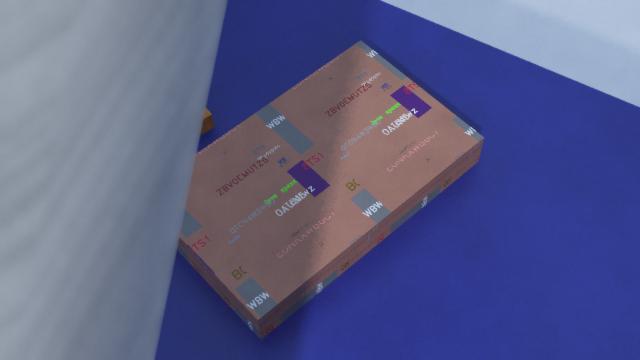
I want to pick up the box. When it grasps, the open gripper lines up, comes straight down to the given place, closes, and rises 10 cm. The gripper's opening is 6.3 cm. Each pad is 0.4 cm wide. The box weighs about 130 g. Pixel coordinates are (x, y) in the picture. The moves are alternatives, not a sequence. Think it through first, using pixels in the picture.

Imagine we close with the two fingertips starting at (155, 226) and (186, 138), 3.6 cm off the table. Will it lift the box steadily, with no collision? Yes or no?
Way in: clear.
Between the pads: nothing. They close 1.0 cm short of it.
Answer: No

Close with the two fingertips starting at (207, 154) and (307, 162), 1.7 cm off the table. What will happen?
Way in: a finger hits the box at (314, 152).
Answer: A finger hits the box on the way in.
